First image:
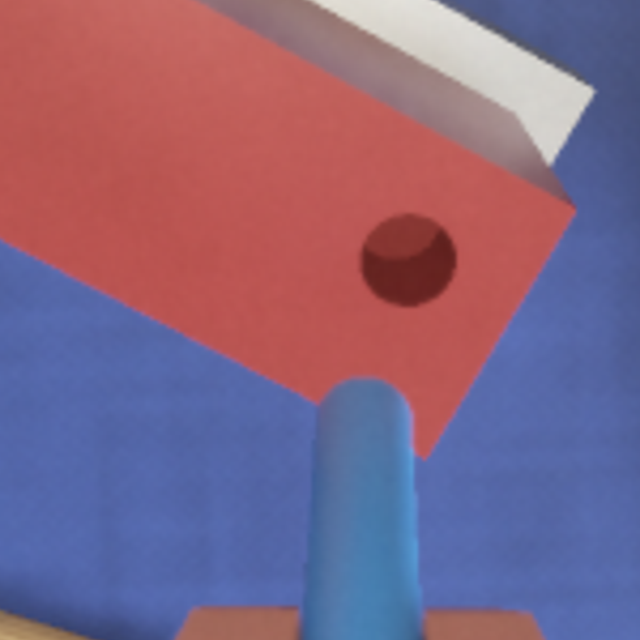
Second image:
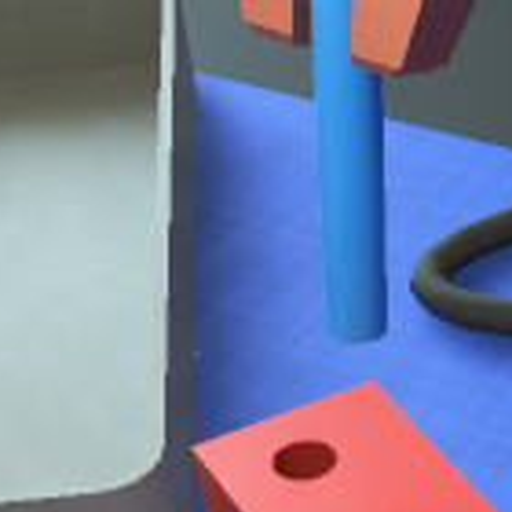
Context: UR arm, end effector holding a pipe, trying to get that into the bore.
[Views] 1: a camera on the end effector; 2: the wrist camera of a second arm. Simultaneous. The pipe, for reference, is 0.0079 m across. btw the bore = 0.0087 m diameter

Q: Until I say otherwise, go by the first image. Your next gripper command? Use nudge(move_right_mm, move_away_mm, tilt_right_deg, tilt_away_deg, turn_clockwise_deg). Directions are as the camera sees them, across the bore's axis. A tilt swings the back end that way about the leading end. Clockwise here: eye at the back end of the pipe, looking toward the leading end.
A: nudge(6.4, -7.8, 4, -4, 0)
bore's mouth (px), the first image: (408, 260)
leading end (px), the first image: (363, 420)
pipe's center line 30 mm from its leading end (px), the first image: (361, 616)
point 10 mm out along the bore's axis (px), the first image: (416, 293)
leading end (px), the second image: (356, 327)
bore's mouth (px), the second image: (304, 460)
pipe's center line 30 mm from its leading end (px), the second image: (348, 95)
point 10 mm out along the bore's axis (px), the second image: (293, 396)
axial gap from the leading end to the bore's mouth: 17 mm
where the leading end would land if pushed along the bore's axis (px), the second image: (371, 434)
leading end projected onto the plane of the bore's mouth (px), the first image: (354, 354)
